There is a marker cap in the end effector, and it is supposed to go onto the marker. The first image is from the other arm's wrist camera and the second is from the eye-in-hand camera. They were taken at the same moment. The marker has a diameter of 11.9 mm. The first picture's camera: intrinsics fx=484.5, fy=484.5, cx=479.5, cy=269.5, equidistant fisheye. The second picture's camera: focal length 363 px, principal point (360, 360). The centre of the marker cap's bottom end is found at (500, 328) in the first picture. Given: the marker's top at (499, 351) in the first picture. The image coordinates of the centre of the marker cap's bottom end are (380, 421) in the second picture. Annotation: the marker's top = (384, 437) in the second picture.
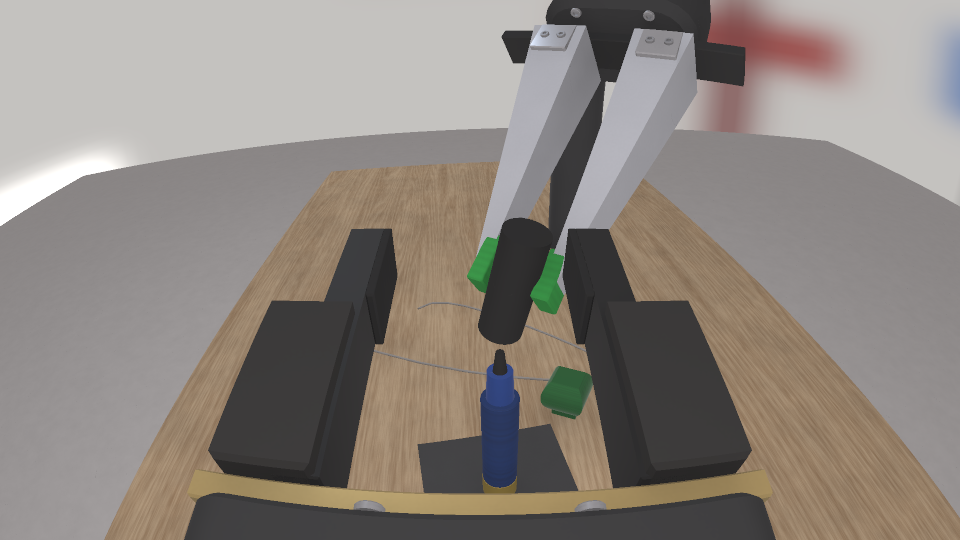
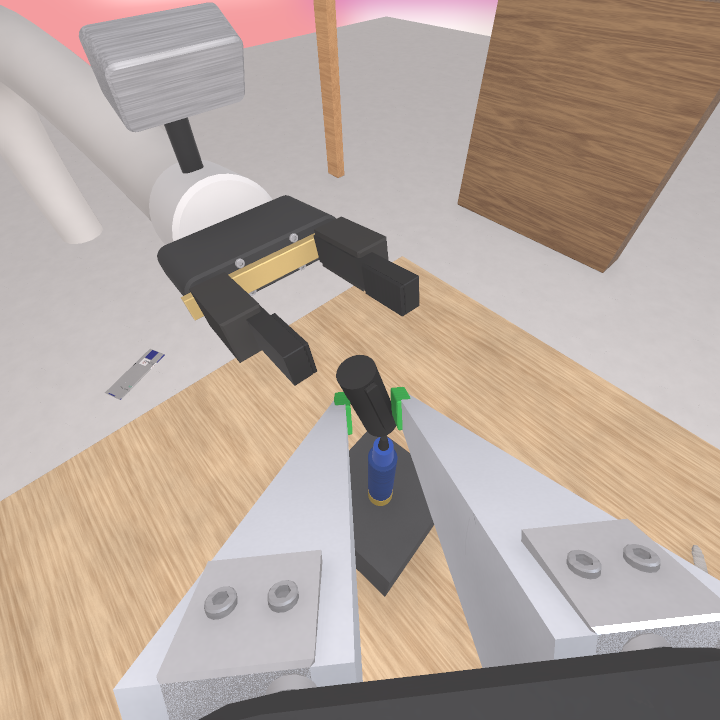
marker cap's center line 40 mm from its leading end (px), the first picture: (525, 239)
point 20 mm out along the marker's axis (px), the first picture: (499, 308)
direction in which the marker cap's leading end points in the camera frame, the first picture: [-0.18, 0.78, 0.60]
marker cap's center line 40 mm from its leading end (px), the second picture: (357, 375)
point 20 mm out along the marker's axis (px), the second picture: (385, 418)
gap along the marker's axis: 13.0 mm
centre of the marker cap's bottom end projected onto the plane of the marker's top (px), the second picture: (380, 433)
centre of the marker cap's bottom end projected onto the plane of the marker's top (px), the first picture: (500, 356)
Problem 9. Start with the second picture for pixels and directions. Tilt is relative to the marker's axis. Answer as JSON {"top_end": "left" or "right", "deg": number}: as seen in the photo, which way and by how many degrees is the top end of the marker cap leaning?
{"top_end": "left", "deg": 14.8}
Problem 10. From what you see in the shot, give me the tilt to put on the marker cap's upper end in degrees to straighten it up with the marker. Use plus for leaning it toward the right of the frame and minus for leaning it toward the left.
14.8°
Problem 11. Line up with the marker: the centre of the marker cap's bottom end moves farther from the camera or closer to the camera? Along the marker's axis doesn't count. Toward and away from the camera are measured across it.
closer
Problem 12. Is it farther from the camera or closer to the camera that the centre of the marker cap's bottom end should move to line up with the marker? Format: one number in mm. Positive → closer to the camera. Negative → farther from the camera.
2.2
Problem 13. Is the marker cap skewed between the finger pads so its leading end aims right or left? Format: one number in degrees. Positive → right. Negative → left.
14.8
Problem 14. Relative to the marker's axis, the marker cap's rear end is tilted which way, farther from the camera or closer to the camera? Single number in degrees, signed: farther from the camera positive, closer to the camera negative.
-1.6
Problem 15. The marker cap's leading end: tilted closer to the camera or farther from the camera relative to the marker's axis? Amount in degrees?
farther, 1.6 deg
